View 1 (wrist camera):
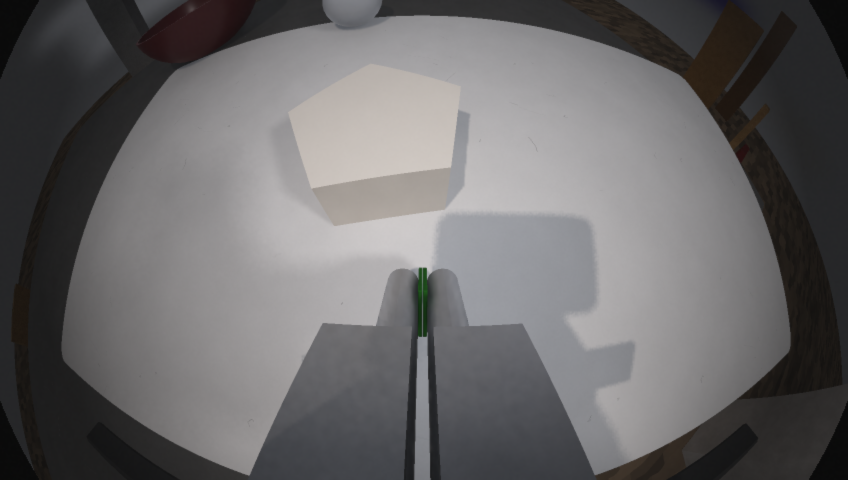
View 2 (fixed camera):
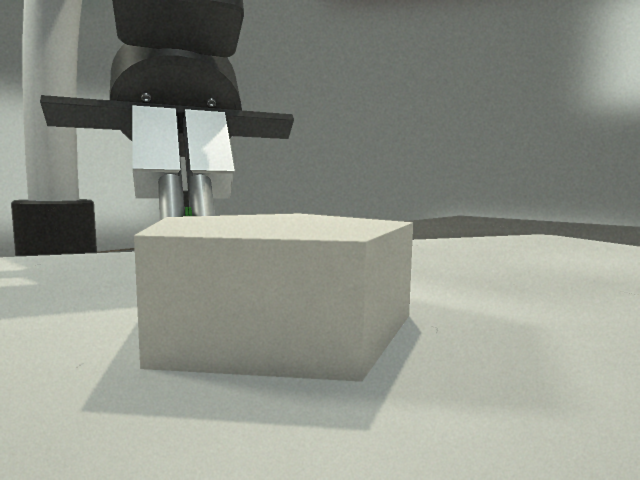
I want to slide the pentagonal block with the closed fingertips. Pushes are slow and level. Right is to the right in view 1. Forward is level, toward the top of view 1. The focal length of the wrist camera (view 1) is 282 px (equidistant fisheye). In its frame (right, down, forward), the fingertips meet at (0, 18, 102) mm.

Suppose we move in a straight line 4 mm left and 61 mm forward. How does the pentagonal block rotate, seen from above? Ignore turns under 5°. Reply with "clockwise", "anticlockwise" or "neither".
anticlockwise

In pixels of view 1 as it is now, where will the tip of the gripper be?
(414, 156)
